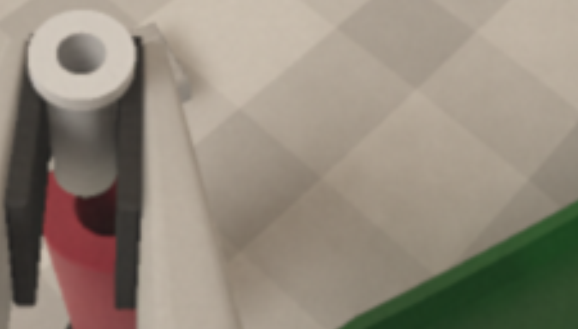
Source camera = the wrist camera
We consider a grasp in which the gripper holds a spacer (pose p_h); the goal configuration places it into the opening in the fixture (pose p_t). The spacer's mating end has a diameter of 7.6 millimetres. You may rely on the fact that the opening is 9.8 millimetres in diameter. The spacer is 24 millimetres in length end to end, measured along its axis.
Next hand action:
Tilt the spacer's rear end 4° to the left and 4° away from the viewer, pivoting on its lower end. Shift the spacer 2 mm to the right and 3 mm away from the viewer. Then slide it straight in.

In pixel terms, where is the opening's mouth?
(111, 203)

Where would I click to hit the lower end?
(85, 166)

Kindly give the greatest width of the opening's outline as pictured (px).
74 px

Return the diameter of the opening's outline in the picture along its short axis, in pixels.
65 px

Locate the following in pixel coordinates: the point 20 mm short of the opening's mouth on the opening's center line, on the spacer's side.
(98, 121)

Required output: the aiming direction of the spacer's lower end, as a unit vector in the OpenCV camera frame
[-0.03, 0.49, 0.87]

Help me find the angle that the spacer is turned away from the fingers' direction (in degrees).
70°

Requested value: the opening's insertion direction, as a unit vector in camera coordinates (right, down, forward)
[0.05, 0.54, 0.84]

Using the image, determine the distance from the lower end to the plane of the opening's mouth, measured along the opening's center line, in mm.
15 mm

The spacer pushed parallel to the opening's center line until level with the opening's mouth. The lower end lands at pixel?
(96, 223)
